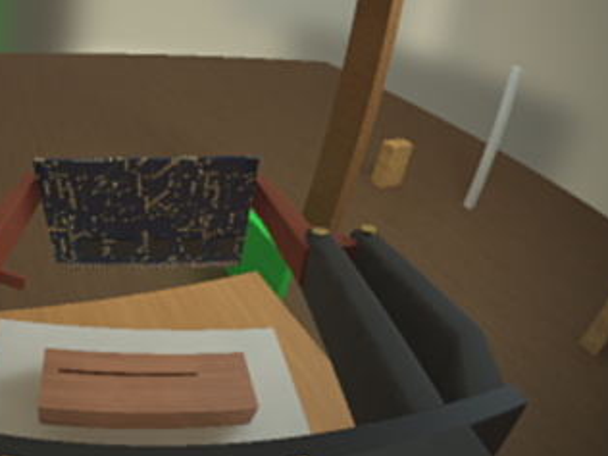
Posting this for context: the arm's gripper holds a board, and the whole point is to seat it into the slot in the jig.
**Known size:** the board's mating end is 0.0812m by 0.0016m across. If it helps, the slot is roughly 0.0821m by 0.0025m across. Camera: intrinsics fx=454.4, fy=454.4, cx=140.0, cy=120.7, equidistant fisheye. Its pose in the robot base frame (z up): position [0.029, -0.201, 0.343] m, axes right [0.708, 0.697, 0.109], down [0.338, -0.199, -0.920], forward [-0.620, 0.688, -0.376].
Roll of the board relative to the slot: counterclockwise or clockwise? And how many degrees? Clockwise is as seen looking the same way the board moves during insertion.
3 degrees clockwise

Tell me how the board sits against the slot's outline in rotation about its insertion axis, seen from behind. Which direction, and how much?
Clockwise, 3 degrees

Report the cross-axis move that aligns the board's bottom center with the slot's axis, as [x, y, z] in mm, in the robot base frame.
[-6.3, 5.6, 0.0]

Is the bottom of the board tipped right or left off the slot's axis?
right

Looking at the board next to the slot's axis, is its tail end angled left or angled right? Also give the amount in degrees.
6 degrees left

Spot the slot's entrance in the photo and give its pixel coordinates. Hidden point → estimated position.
(128, 374)

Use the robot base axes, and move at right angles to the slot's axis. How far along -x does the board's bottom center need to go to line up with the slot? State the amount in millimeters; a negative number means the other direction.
6.3

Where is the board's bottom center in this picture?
(148, 267)

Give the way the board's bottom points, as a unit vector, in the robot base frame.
[-0.05, 0.24, -0.97]

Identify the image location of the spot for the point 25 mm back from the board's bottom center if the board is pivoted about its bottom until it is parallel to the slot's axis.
(155, 222)

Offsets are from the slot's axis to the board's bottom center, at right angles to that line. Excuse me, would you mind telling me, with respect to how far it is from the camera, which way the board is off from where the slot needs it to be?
Too near the camera

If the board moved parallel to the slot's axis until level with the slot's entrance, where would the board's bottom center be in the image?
(128, 385)

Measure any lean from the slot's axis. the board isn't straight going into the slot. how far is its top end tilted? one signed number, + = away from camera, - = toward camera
-13°

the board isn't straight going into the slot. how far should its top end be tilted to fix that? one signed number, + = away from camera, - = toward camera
+13°

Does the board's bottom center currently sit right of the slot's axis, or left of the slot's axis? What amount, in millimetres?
1.5 mm right

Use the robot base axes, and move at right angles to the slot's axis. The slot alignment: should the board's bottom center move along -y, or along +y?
+y

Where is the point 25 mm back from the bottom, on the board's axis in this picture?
(147, 230)
